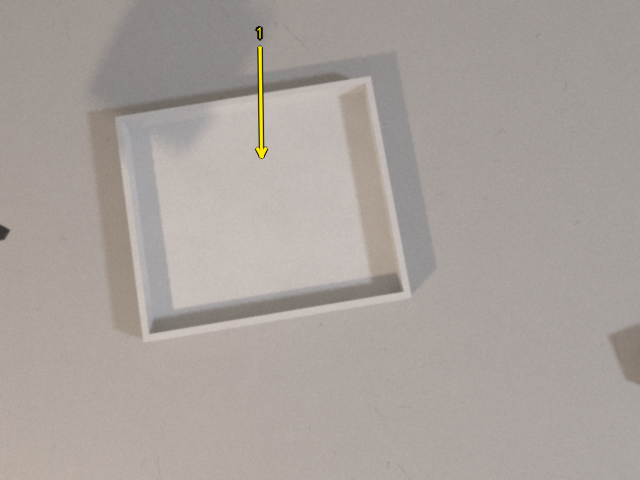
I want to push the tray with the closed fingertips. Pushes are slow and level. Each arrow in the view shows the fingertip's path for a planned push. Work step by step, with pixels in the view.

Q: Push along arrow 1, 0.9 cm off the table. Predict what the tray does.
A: Center of mass: (262, 209)
Path: (260, 47) to (261, 156)
Looking along the push, its line passes 0.1 cm left of the center of mass.
That leaves almost no lever to turn it.
Answer: It slides along with almost no turn.
